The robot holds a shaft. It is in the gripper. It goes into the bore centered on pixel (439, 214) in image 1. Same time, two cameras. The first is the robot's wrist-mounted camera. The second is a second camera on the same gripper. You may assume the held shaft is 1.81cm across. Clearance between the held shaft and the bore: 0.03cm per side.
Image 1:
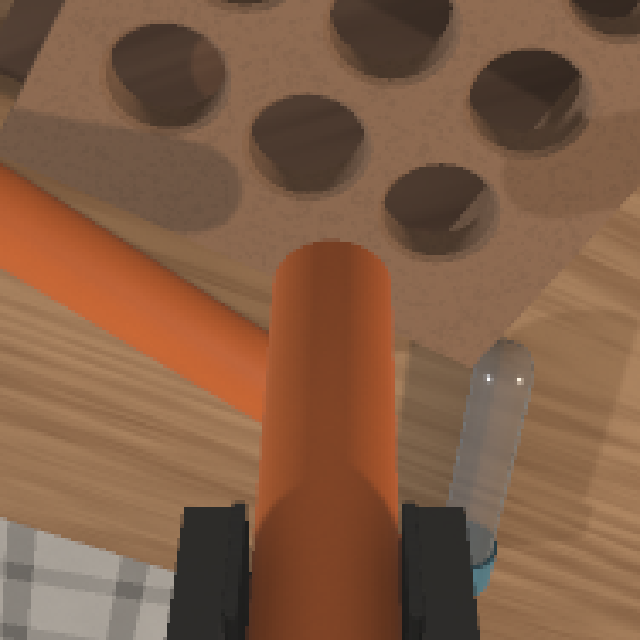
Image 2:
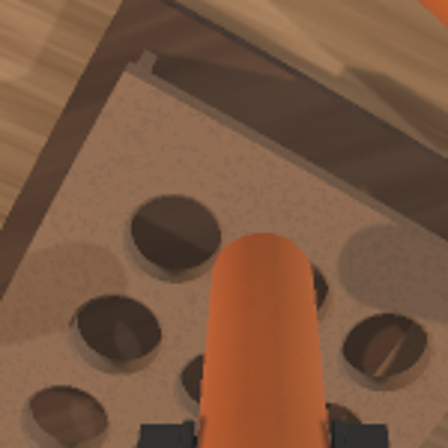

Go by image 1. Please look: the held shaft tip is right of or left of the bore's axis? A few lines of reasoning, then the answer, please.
Tip at [332, 287], bore at [439, 214]
Gap along the axis ≈ 18.0 mm
Pushed straight in, it lands at [333, 217]
Its miss has a component of 106.2 px left
Scale that way ≈ 6.11 px/mm
Offset = 106.2 / 6.11 = 17.4 mm
=> left
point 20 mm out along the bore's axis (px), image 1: [447, 292]
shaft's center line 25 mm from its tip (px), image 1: [329, 403]
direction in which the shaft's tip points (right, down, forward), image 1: [0.01, -0.72, 0.70]
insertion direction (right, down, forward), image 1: [0.00, -0.71, 0.70]
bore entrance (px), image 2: [174, 242]
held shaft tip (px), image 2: [262, 279]
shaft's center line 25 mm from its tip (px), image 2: [262, 347]
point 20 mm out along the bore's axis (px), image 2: [164, 287]
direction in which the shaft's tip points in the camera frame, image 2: [-0.01, -0.48, 0.88]
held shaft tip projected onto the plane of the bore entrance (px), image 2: [263, 238]
